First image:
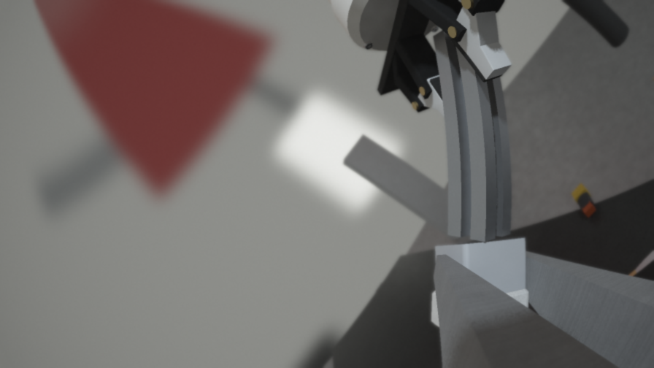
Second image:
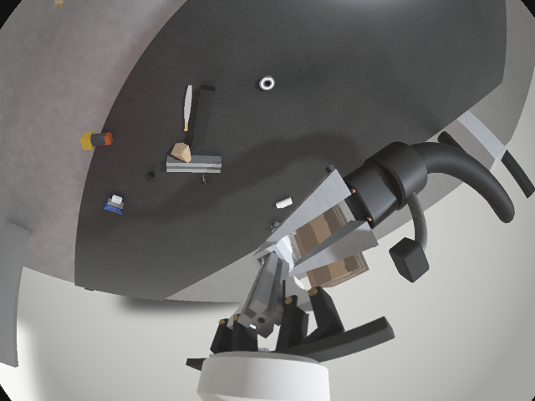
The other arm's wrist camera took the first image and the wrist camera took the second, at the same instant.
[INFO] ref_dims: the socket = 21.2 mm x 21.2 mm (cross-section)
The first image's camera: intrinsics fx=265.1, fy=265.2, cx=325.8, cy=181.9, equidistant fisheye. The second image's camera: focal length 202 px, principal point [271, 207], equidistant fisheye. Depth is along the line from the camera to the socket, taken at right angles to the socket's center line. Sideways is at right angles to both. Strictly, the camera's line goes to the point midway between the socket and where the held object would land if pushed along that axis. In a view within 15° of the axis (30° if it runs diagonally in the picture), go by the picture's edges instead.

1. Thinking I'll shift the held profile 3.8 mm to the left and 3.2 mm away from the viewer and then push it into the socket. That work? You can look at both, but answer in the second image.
No. Tilt the held profile's rear end 7° to the left and 12° away from the viewer, pivoting on its leading end. Twist it 22° clockwise, as seen from its rear end. Then make that move, and push it straight in.
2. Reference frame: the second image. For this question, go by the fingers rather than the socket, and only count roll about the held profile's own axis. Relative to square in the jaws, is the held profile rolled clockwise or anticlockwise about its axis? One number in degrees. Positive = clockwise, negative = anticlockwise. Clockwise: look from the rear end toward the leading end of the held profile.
-22
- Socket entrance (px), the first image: [478, 242]
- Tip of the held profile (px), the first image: [479, 234]
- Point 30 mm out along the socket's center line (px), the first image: [472, 176]
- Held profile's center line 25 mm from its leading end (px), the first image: [480, 175]
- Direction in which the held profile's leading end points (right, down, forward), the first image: [0.02, 1.00, -0.01]
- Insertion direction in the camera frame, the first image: [-0.01, 0.97, -0.25]
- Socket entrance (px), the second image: [270, 264]
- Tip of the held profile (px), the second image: [274, 265]
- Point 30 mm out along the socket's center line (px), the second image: [260, 278]
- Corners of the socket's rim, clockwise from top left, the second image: [256, 259], [273, 250], [285, 268], [268, 276]
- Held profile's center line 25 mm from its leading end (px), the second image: [272, 275]
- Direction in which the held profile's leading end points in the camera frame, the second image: [0.10, -0.07, 0.99]
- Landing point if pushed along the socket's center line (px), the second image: [275, 263]
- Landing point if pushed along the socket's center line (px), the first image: [479, 242]
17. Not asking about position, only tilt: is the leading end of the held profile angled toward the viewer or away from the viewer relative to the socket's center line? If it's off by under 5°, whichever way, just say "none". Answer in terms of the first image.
Away
